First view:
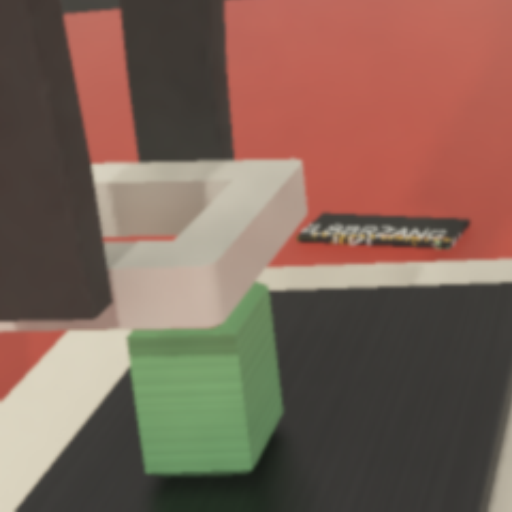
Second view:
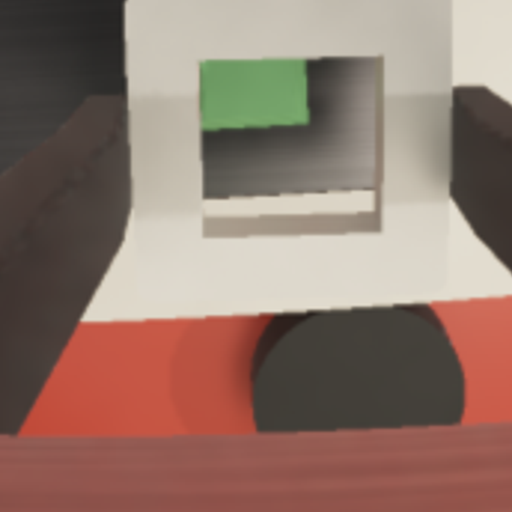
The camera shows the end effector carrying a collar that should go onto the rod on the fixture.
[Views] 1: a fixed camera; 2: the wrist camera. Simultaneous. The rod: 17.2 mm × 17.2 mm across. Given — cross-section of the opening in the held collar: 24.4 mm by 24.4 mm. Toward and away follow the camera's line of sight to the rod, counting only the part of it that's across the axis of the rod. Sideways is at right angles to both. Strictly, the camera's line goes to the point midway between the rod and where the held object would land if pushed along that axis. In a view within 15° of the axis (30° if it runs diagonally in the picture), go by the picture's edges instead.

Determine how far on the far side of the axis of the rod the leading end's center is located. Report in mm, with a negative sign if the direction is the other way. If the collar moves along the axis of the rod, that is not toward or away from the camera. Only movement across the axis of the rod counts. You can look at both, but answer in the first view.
-2
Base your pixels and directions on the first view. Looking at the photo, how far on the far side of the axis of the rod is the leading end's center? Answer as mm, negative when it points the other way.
-2
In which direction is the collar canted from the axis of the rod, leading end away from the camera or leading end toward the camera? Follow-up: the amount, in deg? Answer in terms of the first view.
0°
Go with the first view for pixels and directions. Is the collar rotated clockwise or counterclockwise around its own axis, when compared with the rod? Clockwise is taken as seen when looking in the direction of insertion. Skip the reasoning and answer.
clockwise
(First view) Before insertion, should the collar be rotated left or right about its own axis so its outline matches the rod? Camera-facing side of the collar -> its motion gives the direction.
right
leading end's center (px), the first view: [136, 266]
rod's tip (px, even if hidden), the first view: [198, 299]
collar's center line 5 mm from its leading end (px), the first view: [132, 237]
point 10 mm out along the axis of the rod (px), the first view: [191, 242]
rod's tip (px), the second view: [247, 72]
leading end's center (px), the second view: [288, 131]
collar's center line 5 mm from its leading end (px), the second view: [290, 140]
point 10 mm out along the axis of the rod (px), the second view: [249, 86]
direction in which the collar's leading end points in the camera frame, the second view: [0.01, -0.20, 0.98]
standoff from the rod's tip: 8 mm
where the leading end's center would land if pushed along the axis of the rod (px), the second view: [284, 117]
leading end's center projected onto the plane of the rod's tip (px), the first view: [143, 315]
